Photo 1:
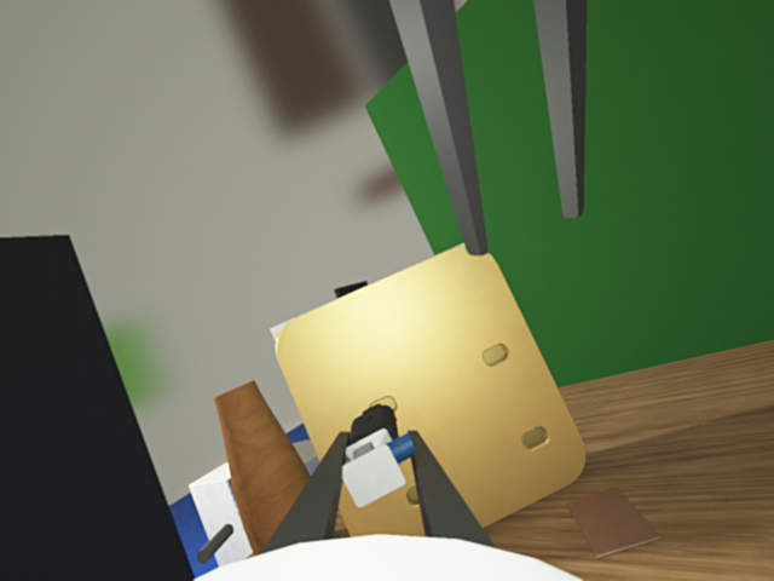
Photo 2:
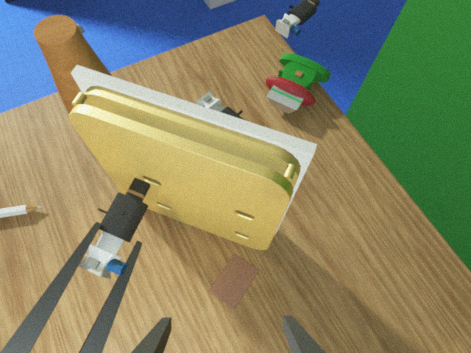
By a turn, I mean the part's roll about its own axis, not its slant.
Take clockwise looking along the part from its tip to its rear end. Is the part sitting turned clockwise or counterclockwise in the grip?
Clockwise
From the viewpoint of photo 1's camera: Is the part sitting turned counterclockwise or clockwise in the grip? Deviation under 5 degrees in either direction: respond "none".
Counterclockwise
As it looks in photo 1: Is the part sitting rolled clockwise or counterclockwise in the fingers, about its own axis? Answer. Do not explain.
Counterclockwise
